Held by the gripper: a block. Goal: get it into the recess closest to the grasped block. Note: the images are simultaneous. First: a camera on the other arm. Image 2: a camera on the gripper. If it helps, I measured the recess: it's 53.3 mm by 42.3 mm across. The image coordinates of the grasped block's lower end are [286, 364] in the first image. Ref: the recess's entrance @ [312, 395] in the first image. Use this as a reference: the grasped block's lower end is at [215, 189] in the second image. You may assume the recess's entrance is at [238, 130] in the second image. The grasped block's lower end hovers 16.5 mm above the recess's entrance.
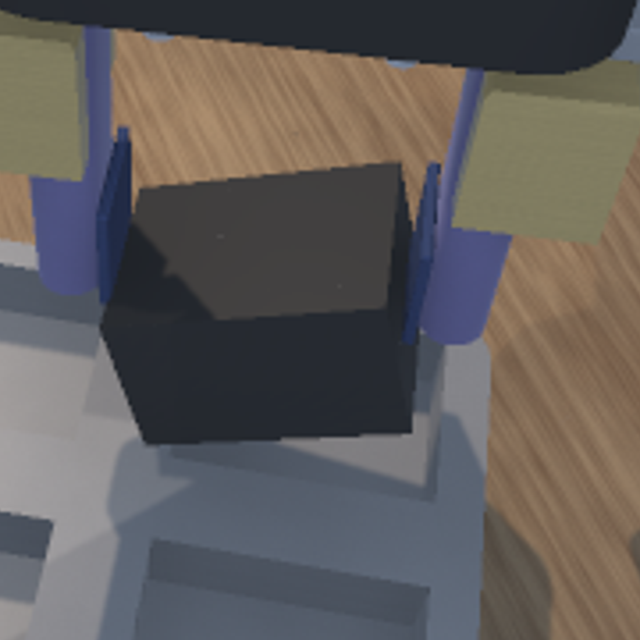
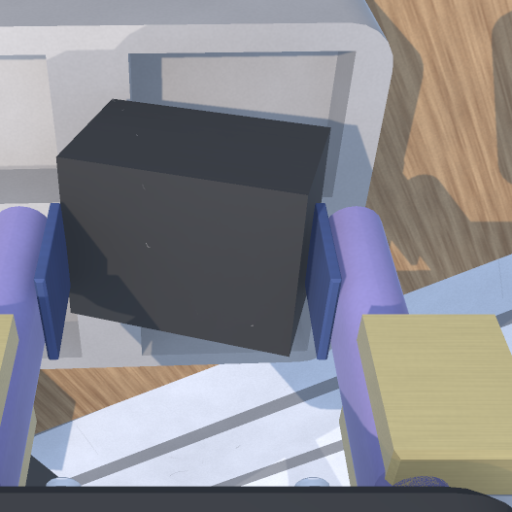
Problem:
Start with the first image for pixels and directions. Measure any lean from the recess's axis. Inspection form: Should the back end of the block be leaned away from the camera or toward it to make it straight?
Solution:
The back end should be leaned 5° toward the camera.
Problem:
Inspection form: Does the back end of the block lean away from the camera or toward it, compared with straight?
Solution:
The back end leans 5° away from the camera.
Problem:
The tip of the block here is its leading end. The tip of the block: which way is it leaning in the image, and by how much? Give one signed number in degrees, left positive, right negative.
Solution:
-19°
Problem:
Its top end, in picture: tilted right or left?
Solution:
left
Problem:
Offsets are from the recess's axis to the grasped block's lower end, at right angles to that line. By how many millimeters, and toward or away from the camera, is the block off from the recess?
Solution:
6.5 mm toward the camera.
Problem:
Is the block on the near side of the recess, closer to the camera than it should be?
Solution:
Yes
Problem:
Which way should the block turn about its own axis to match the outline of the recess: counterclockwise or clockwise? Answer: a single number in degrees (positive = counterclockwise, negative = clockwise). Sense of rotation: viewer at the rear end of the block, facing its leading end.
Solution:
0
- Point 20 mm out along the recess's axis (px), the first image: [327, 335]
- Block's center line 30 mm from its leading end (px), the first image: [254, 248]
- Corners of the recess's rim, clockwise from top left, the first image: [201, 296], [447, 337], [435, 503], [168, 456]
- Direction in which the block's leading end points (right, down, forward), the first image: [0.26, 0.69, 0.67]
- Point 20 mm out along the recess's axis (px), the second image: [246, 176]
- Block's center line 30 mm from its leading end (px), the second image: [178, 257]
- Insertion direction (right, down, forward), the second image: [-0.05, -0.66, 0.75]
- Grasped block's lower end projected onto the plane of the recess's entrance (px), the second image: [210, 152]
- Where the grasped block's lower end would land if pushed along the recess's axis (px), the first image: [276, 413]
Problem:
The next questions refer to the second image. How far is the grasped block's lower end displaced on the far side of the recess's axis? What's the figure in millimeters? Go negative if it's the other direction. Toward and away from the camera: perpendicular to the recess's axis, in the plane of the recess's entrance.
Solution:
4.9
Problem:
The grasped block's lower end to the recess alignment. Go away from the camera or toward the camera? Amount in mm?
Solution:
Toward, 4.9 mm
